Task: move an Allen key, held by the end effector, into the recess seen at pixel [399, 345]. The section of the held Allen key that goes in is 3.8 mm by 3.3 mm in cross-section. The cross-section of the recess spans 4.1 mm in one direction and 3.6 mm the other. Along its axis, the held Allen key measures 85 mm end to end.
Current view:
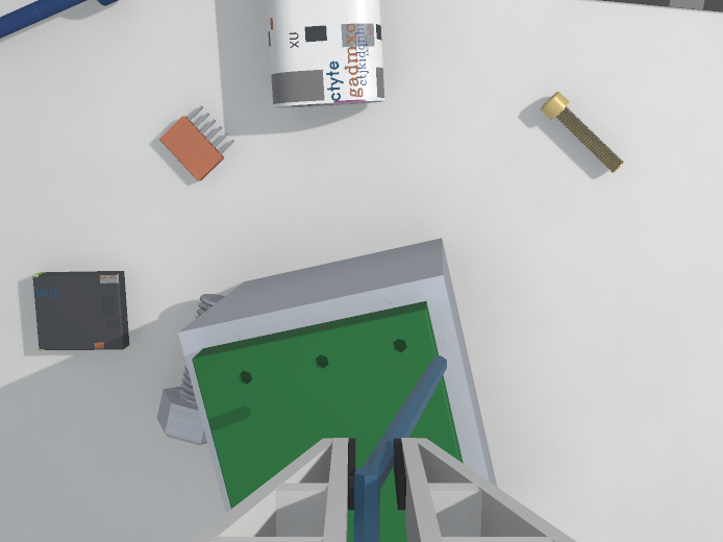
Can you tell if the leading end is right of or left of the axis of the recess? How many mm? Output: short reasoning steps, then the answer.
Leading end at [440, 363], recess at [399, 345]
Gap along the axis ≈ 39.0 mm
Pushed straight in, it lands at [439, 326]
Its miss has a component of 39.9 px right
Scale that way ≈ 3.67 px/mm
Offset = 39.9 / 3.67 = 10.9 mm
Answer: 10.9 mm right
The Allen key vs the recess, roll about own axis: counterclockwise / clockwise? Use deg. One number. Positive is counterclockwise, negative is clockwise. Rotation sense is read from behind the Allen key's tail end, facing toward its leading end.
-13
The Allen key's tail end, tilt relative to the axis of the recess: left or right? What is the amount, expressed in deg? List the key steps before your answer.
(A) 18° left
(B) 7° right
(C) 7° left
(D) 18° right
Leading end at [440, 363]
50 mm back along its center line: [405, 420]
If it were straight, that would be at [440, 436]
The difference has a component of 35.3 px left
At about 5.77 px/mm, that's 35.3 / 5.77 = 6.1 mm
Its tail end leans asin(6.1 / 50) = 7° that way, so its leading end points right
Answer: C
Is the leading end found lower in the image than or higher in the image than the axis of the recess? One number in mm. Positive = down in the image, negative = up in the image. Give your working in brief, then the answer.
Leading end at [440, 363], recess at [399, 345]
Gap along the axis ≈ 39.0 mm
Pushed straight in, it lands at [439, 326]
Its miss has a component of 19.7 px up in the image
Scale that way ≈ 3.58 px/mm
Offset = 19.7 / 3.58 = 5.5 mm
Answer: -5.5
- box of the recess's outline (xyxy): [392, 338, 406, 352]
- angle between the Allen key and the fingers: 13°
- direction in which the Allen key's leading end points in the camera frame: [0.21, -0.10, 0.97]
